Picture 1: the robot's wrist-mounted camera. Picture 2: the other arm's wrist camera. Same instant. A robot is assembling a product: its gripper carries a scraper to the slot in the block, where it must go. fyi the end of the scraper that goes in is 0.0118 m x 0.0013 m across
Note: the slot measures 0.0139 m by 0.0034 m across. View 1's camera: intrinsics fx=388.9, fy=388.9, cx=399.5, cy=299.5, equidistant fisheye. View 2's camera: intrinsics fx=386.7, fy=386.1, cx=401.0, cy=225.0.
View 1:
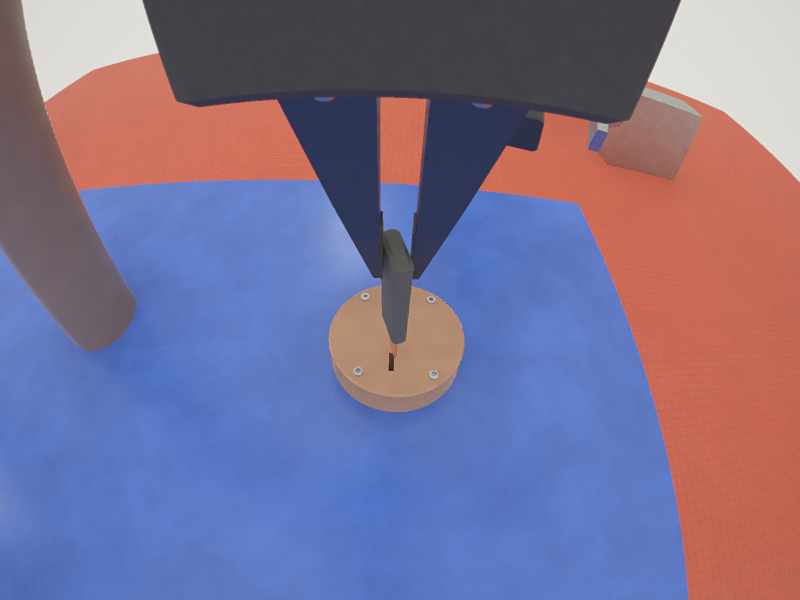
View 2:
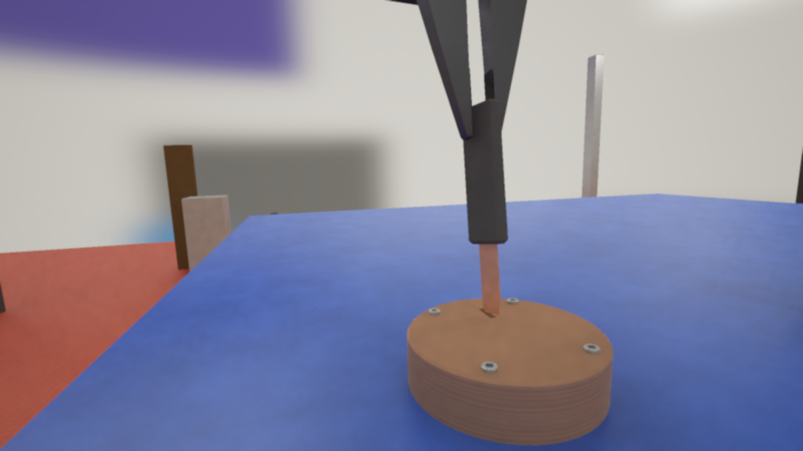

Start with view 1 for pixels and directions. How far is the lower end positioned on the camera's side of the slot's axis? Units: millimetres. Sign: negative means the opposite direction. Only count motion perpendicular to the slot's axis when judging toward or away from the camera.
-6.4
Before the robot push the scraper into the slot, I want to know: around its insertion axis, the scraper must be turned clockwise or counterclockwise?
Clockwise
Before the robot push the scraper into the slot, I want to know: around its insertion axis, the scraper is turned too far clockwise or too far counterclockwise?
Too far counterclockwise
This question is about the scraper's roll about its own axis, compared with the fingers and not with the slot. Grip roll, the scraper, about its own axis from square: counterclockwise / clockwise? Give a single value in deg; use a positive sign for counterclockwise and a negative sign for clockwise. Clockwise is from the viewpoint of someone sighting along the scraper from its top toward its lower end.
20
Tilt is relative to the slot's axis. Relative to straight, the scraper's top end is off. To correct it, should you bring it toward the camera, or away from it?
away
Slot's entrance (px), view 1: [391, 361]
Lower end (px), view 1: [392, 351]
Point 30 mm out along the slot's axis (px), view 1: [393, 335]
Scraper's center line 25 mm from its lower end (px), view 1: [393, 335]
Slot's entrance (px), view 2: [487, 313]
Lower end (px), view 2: [492, 313]
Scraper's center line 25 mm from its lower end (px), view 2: [489, 266]
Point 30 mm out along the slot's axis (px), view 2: [487, 259]
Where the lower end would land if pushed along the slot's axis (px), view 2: [492, 317]
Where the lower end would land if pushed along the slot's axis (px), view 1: [392, 353]
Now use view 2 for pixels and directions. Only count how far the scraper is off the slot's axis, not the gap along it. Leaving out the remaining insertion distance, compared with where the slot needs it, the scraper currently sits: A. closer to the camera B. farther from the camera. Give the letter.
A
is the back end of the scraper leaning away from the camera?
yes
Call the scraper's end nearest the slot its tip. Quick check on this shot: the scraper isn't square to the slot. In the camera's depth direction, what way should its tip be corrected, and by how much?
Away from the camera, 9°
